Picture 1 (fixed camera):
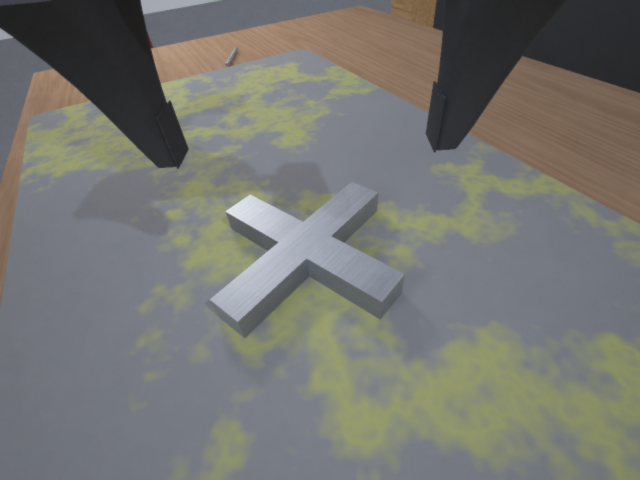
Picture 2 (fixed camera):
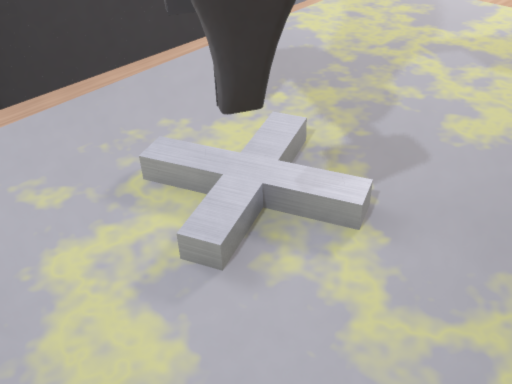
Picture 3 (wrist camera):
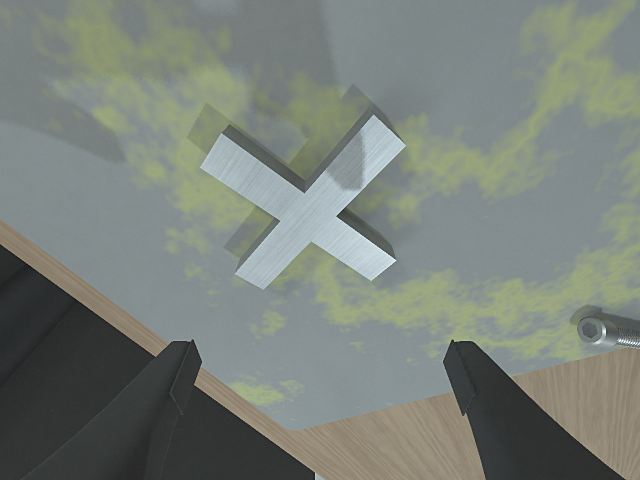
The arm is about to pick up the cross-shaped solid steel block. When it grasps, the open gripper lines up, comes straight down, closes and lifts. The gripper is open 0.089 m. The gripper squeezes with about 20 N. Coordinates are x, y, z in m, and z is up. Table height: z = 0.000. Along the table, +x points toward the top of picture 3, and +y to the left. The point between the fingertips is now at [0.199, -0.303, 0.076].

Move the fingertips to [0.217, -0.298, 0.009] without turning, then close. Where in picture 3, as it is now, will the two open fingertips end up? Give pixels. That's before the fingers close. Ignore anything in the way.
[223, 212] and [400, 211]

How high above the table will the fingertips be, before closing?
0.009 m

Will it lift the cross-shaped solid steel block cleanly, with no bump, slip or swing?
Yes

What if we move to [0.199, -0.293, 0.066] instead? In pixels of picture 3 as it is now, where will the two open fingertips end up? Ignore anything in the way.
[181, 328] and [413, 328]

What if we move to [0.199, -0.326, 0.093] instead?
[255, 397] and [540, 398]
